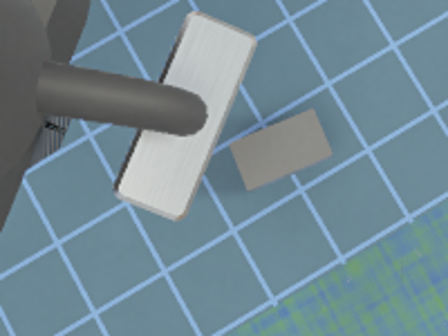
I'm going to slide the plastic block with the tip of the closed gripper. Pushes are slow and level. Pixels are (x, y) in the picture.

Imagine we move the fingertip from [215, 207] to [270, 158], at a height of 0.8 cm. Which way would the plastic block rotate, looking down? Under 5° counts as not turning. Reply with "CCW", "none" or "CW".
none
